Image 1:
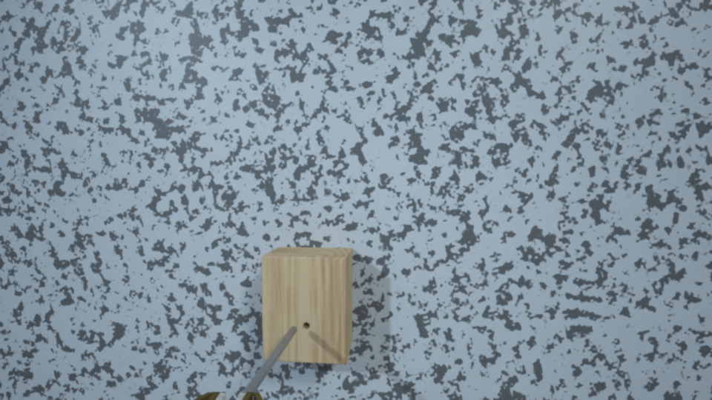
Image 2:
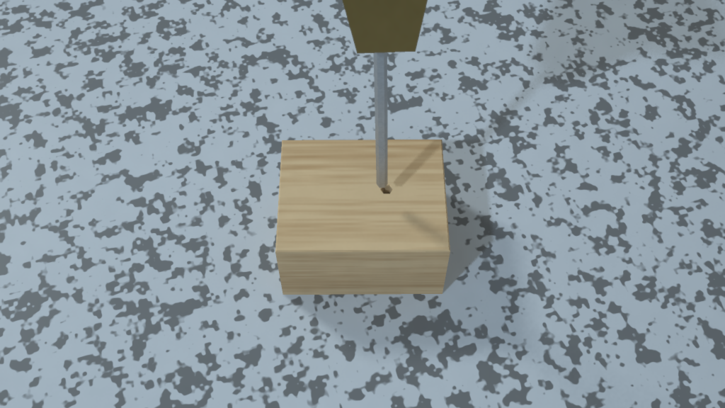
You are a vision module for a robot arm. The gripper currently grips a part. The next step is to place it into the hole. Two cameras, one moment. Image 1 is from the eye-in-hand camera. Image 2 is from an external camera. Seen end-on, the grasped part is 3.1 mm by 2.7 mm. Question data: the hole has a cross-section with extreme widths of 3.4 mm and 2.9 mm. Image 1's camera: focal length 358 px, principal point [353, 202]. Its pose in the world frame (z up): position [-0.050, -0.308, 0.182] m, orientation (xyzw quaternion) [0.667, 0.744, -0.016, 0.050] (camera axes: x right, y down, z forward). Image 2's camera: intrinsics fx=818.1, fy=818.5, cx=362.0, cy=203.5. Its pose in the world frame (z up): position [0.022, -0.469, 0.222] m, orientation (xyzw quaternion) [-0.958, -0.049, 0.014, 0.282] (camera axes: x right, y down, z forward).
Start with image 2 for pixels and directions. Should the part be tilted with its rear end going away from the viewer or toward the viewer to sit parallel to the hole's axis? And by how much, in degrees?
0 degrees
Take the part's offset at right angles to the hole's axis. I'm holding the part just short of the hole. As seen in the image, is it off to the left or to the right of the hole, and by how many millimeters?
To the left, 1.4 mm
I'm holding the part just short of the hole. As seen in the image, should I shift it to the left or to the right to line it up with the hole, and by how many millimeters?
To the right, 1.4 mm
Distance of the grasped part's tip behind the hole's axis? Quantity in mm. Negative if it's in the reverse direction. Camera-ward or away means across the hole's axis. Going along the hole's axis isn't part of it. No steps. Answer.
-3.6
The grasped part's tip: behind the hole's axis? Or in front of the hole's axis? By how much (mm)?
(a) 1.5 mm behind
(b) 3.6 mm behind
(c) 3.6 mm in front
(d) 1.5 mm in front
c
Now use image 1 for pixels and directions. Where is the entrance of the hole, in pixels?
[306, 326]
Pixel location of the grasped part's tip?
[294, 329]
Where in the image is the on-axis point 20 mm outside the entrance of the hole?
[294, 345]
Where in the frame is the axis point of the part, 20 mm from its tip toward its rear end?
[279, 348]
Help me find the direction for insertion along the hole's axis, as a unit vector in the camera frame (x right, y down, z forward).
[0.10, -0.04, 0.99]
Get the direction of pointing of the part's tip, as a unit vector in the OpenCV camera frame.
[0.10, -0.01, 1.00]
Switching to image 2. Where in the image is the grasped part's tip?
[382, 184]
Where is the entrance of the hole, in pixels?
[386, 189]
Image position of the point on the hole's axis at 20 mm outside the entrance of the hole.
[388, 147]
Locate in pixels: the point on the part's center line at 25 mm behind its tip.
[381, 128]
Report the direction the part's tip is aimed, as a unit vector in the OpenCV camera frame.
[0.03, 0.54, 0.84]
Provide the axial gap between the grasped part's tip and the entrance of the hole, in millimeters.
7.8
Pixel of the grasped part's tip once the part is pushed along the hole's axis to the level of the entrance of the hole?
[381, 199]
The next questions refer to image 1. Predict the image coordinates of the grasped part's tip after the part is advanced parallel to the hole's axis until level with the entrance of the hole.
[298, 322]
